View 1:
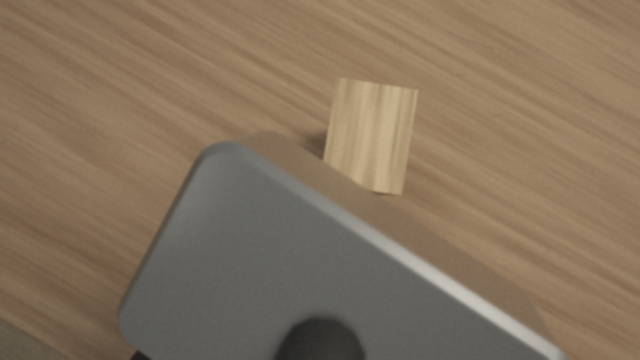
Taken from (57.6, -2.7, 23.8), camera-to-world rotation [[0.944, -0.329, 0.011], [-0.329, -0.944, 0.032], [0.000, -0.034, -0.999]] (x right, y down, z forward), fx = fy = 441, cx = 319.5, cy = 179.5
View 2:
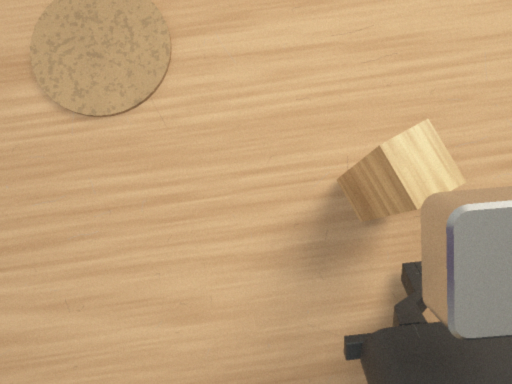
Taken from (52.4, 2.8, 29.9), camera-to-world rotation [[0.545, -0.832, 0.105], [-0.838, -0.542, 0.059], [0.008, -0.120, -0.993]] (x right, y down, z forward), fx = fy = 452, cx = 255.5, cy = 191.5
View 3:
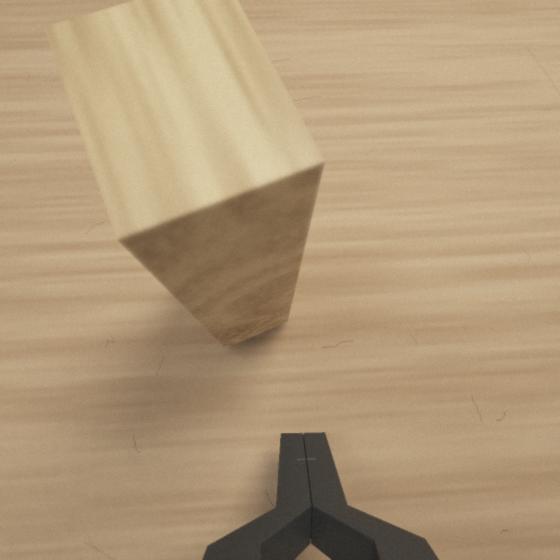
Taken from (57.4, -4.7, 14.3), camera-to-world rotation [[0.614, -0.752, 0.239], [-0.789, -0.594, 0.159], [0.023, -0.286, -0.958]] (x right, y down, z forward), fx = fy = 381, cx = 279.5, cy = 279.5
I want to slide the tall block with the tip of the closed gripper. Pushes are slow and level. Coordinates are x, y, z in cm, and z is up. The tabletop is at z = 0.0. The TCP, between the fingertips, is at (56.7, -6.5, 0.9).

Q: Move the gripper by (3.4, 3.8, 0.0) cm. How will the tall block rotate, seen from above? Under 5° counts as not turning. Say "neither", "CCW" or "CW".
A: CCW

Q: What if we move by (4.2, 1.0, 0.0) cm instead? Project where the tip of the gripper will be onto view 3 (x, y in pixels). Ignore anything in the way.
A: (350, 329)

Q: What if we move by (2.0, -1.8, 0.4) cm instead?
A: (386, 434)
